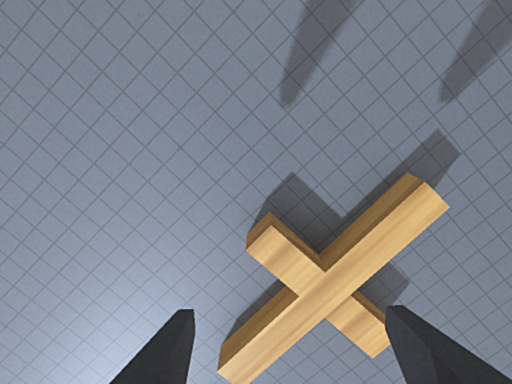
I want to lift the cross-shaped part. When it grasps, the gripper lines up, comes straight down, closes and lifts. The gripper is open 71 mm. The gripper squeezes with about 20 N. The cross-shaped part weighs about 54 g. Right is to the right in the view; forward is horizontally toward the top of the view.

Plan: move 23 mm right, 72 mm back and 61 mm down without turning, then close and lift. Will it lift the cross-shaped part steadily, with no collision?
No

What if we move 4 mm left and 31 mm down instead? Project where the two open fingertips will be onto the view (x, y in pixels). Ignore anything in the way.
(198, 277) and (352, 274)

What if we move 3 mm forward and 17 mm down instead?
(201, 288) and (371, 285)

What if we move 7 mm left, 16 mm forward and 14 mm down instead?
(182, 263) and (360, 259)

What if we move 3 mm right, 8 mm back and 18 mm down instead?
(210, 309) and (376, 306)
